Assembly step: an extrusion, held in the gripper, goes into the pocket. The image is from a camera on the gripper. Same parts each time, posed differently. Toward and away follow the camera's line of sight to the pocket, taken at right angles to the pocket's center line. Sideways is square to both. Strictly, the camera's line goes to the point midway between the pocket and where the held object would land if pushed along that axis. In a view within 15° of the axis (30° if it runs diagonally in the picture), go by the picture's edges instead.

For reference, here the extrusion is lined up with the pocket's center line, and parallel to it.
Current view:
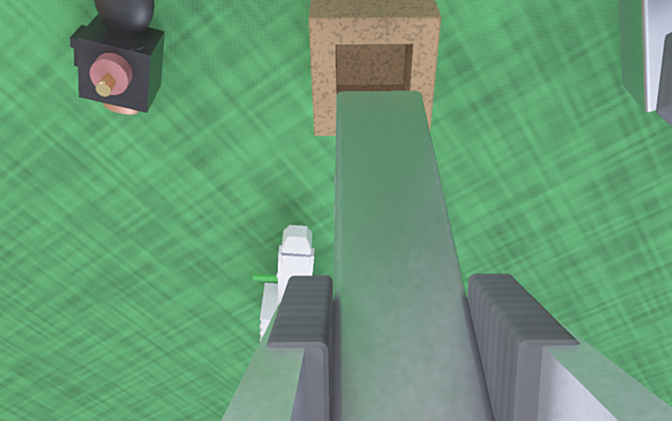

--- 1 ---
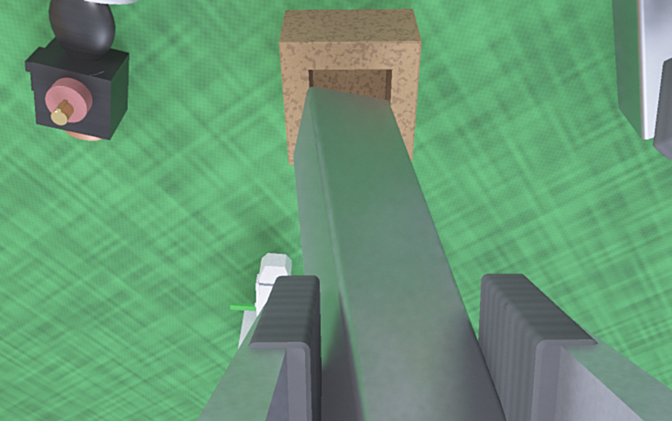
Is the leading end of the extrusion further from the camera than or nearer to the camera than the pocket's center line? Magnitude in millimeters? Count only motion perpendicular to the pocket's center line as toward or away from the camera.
0 mm
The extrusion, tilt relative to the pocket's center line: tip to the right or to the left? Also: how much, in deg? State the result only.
6° left
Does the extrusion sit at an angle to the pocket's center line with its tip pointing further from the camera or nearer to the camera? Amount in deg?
0°
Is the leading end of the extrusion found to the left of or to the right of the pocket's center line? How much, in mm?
3 mm left
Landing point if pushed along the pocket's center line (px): [340, 107]

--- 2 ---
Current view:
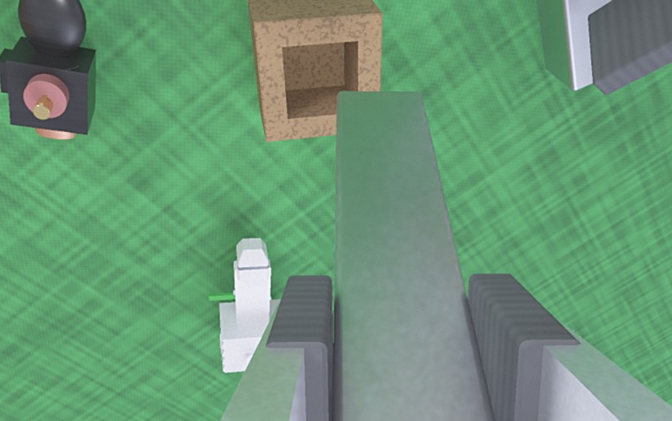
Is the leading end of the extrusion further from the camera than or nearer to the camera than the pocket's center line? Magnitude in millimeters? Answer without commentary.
4 mm further
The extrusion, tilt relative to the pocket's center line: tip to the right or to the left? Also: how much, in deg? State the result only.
11° right
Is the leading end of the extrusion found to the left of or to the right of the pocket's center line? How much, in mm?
8 mm right
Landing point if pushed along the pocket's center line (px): [351, 80]

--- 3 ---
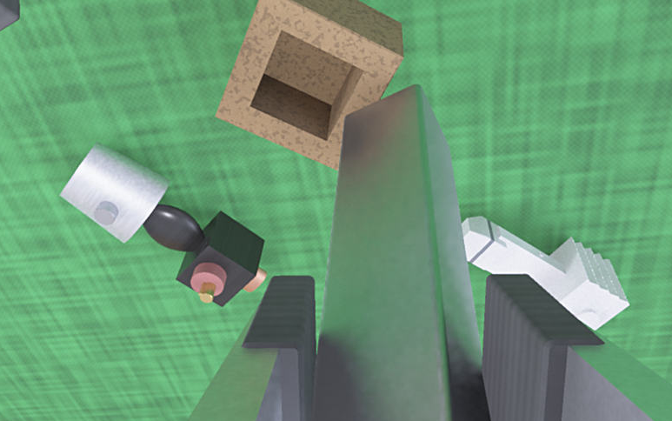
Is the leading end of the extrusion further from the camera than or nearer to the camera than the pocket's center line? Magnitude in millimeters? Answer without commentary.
8 mm further
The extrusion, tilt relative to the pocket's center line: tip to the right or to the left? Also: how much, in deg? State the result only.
0°
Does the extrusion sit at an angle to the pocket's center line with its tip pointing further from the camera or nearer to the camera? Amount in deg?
0°
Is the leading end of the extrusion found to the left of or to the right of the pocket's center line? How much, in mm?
23 mm right
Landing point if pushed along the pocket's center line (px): [397, 129]

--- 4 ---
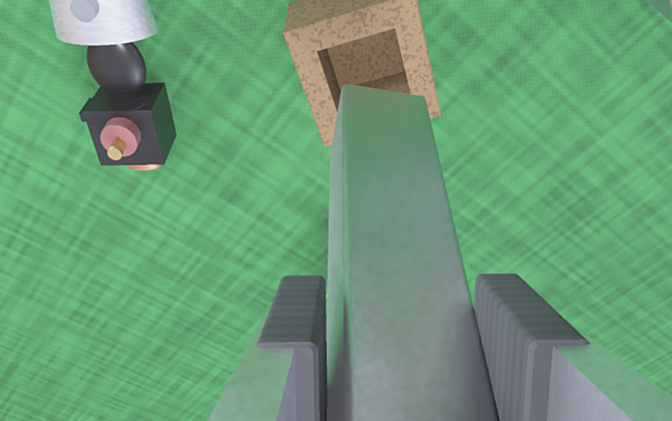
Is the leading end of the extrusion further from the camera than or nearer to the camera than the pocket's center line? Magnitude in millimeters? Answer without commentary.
4 mm further
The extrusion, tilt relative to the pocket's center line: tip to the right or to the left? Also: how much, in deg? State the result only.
0°
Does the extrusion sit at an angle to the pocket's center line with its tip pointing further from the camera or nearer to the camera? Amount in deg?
1° nearer
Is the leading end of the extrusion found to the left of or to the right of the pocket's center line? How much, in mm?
2 mm right
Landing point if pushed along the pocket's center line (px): [373, 89]

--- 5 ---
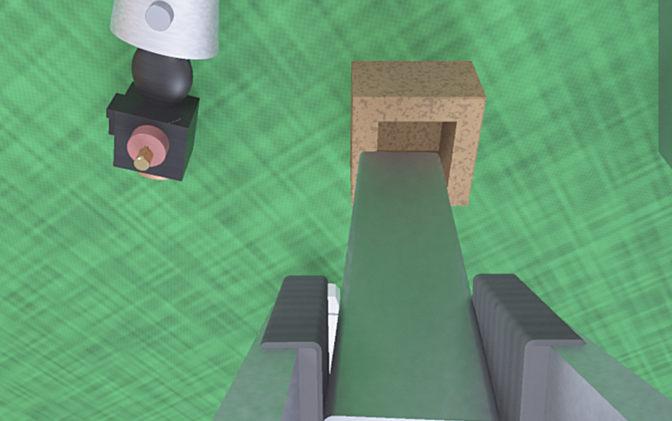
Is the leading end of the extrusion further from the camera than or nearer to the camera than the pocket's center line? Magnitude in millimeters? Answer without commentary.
0 mm
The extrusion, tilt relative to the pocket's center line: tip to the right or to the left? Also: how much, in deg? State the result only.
2° right
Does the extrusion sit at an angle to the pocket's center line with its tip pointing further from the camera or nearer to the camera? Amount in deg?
14° further
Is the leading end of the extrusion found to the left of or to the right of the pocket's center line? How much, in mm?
6 mm left
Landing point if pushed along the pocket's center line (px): [394, 160]

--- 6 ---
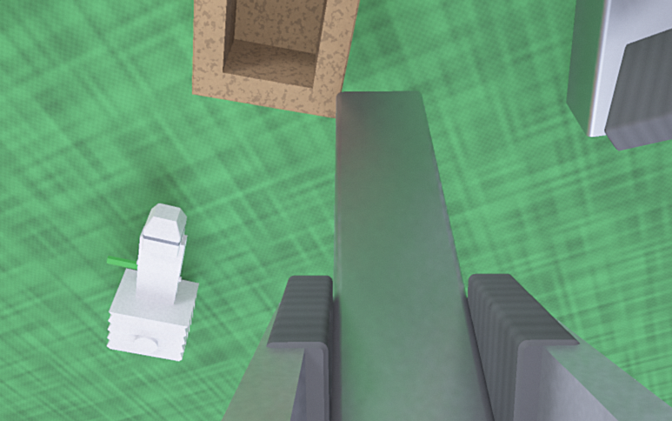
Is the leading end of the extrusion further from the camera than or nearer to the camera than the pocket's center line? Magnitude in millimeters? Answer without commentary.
21 mm further
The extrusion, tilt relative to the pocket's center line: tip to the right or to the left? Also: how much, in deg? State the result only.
0°
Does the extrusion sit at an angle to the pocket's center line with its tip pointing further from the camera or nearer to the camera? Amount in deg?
0°
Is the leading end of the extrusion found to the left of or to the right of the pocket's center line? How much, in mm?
25 mm right
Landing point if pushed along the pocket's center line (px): [377, 129]

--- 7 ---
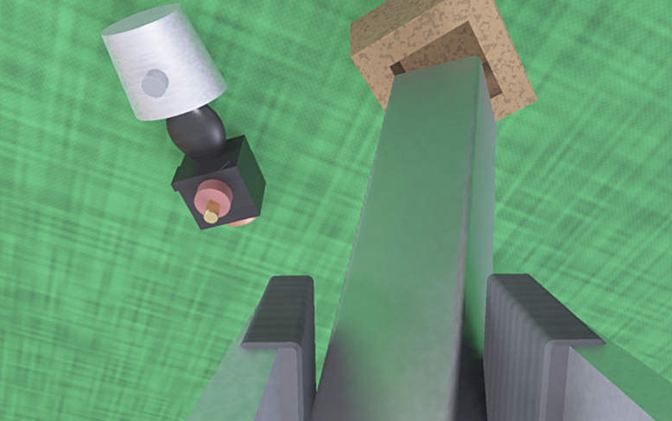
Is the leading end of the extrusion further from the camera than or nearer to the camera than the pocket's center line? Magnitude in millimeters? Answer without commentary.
1 mm further
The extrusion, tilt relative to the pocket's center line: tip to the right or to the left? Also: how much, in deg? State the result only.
12° right
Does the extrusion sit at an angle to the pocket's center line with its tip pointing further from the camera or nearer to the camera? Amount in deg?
3° nearer
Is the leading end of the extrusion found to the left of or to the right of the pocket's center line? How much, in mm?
2 mm left
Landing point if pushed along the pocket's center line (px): [440, 84]
